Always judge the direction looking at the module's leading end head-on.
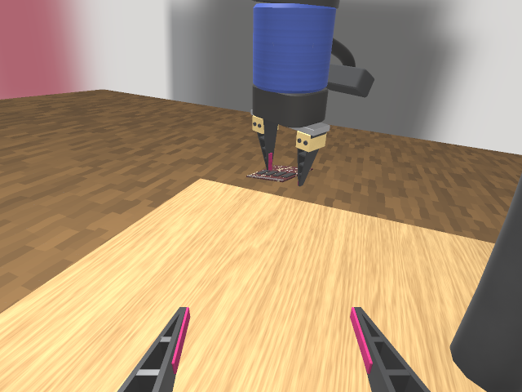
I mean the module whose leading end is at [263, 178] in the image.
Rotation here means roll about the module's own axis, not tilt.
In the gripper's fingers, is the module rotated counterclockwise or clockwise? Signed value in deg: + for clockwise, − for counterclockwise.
-16
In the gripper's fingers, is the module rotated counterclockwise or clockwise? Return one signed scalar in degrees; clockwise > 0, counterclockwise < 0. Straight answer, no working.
-16
